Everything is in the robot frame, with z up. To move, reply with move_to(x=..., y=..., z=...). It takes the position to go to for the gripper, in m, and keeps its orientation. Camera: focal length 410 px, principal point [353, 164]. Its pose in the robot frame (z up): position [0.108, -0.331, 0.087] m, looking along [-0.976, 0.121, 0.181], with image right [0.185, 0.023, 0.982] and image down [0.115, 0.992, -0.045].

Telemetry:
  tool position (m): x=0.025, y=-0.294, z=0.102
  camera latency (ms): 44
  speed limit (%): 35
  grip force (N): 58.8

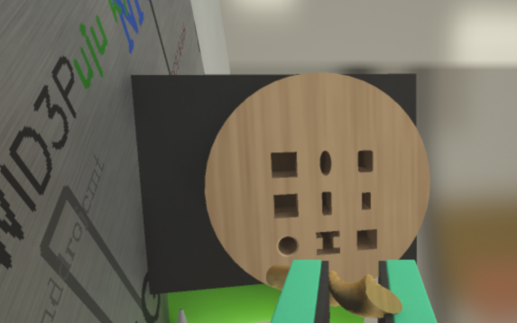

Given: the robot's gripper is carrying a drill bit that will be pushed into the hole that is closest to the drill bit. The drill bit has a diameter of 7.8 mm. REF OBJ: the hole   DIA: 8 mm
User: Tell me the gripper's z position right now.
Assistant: 0.102
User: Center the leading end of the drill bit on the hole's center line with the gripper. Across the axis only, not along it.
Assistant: move_to(x=0.025, y=-0.296, z=0.107)
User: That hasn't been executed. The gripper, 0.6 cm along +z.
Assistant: move_to(x=0.025, y=-0.294, z=0.108)
